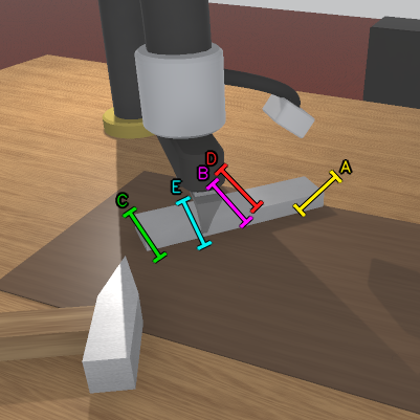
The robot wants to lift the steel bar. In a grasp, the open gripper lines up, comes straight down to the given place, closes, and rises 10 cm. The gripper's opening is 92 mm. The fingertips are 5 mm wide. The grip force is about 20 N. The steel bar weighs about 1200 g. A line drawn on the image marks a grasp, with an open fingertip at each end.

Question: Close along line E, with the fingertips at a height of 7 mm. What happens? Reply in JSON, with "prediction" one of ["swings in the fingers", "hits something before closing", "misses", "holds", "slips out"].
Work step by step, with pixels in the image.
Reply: Open fingertips: [183, 200] and [204, 245]
Way in: clear.
The fingers overlap it by 10 mm from their tips.
Width at the pads: 43 mm
Once gripped, the pads press on it about 5° from head-on.
Weight: about 1200 g
Center of mass: [232, 210], 44 mm horizontally from the middle of where it's gripped
That's more twist than the pads can resist.
Answer: {"prediction": "swings in the fingers"}
